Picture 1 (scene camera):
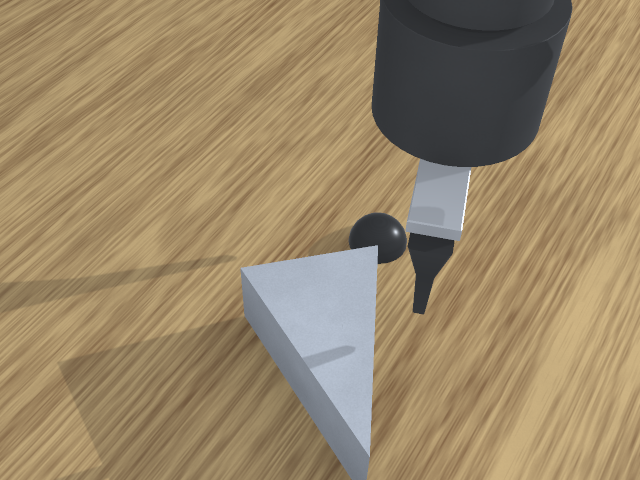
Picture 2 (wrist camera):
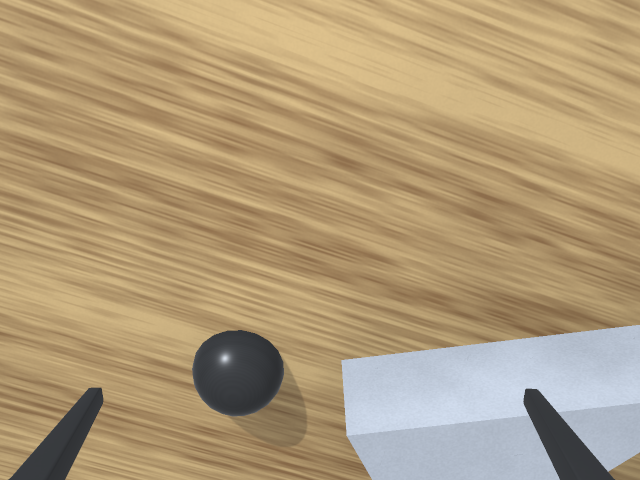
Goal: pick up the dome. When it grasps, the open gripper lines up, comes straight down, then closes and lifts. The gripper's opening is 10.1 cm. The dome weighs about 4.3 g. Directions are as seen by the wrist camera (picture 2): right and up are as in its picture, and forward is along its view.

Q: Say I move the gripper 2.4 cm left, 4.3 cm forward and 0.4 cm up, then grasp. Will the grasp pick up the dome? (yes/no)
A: no

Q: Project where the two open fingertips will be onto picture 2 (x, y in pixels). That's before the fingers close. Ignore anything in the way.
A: (79, 344) and (400, 345)

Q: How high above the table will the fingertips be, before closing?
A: 0.6 cm
